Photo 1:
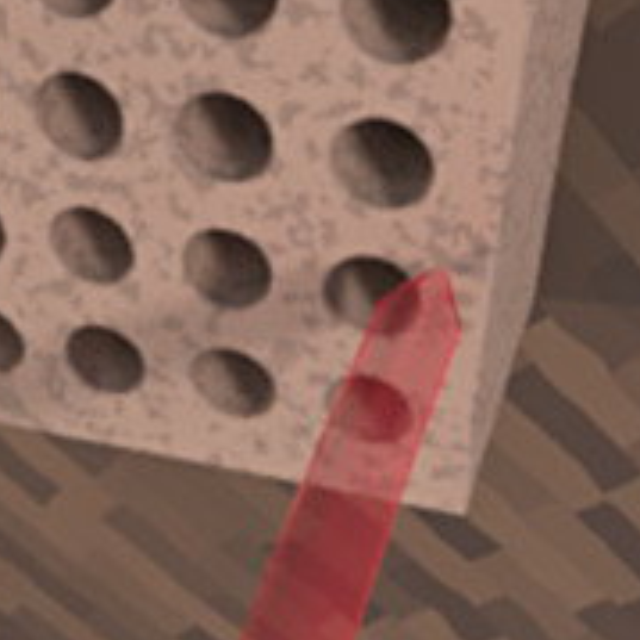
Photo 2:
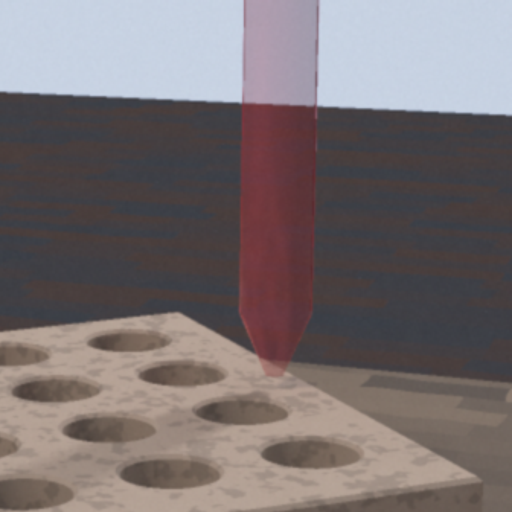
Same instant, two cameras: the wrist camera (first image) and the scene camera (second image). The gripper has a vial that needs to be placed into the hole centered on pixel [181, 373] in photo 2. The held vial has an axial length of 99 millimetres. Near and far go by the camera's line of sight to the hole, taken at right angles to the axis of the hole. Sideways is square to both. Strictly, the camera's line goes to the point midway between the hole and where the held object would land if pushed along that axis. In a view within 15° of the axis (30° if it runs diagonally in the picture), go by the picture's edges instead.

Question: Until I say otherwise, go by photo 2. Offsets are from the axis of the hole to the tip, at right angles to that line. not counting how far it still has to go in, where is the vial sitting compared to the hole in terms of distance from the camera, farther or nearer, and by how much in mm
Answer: nearer, 6.4 mm
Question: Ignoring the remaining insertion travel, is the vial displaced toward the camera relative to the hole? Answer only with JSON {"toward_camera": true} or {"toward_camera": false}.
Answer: {"toward_camera": true}
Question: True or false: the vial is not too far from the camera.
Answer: True
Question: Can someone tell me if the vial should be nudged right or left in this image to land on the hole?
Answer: It should be nudged left.
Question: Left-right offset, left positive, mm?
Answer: -11.8 mm
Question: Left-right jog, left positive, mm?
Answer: 11.8 mm
